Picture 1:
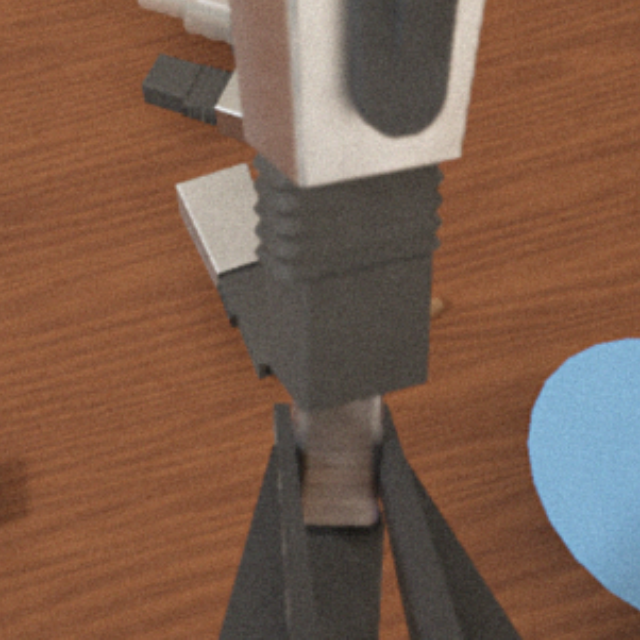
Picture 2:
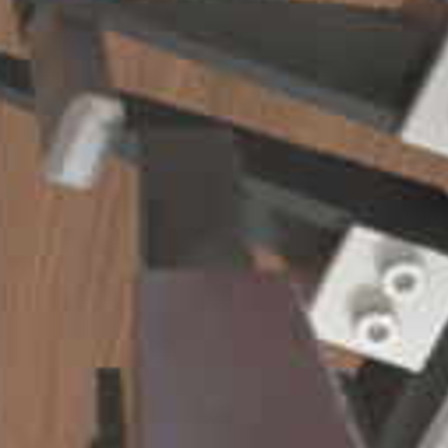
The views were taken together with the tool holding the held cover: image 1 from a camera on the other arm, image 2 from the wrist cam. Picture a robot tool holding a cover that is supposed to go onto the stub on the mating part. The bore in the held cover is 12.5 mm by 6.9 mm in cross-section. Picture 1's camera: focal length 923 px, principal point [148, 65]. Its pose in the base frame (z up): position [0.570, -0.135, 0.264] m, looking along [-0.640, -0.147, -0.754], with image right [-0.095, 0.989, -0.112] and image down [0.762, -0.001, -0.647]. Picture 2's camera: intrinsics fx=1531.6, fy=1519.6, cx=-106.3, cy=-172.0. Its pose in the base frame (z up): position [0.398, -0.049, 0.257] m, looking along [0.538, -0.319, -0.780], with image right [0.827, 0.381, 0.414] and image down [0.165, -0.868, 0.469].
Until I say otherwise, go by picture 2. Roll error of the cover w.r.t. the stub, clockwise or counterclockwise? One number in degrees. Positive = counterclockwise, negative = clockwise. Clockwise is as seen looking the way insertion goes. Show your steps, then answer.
Across its leading end, its midline runs from [136, 189] to [232, 189]
Matched to the stub, that would run from [140, 174] to [228, 204]
So it's rolled about 21° counterclockwise
=> 21

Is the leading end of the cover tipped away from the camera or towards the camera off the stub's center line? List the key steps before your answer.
If it were straight, the cover would be seen about 34° from end-on
It's seen about 32° from end-on
Its rear end leans 34 - 32 = 2° towards the camera, so its leading end points away from the camera
=> away

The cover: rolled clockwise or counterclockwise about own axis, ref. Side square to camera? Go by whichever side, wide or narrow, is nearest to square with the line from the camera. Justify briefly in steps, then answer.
Across its leading end, its midline runs from [136, 189] to [232, 189]
Square to the camera, that would run from [137, 195] to [231, 183]
So it's rolled about 9° clockwise
=> clockwise

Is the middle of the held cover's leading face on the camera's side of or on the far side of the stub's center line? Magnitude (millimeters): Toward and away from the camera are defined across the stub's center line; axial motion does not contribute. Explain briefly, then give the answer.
Picture 2: leading end at [184, 189], stub at [84, 149]
Picture 1: leading end at [345, 373], stub at [339, 314]
Let g be the gap along the axis, d the offset away from picture 2's camera, and s the offset to the right in picture 2
s ≈ 9.8 mm
In picture 2 it looks 6.1 mm out along the axis: 0.53 g + 0.85 d - 0.04 s = 6.1
In picture 1 it looks -6.8 mm out along the axis: 0.8 g - 0.39 d - 0.45 s = -6.8
Solving: g = 0.6 mm, d = 7.3 mm
=> far side, 7.3 mm

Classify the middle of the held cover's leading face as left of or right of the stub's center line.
right

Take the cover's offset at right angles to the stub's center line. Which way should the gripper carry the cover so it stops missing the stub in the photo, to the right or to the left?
It should carry it to the left.
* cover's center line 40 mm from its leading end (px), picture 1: [350, 53]
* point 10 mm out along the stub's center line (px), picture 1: [341, 249]
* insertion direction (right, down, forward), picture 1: [0.06, 0.93, 0.37]
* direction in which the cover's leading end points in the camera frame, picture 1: [0.05, 0.95, 0.30]
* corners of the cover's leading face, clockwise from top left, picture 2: [136, 126], [233, 126], [230, 251], [136, 250]
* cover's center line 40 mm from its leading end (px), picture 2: [224, 432]
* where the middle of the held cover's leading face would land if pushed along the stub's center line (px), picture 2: [183, 186]
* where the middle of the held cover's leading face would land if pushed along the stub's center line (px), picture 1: [345, 378]

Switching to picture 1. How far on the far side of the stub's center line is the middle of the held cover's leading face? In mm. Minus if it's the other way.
-12.2

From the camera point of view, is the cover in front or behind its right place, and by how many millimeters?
In front, 12.2 mm

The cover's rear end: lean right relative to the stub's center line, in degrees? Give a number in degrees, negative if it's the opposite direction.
-1

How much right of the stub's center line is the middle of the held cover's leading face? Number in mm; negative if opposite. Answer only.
0.9
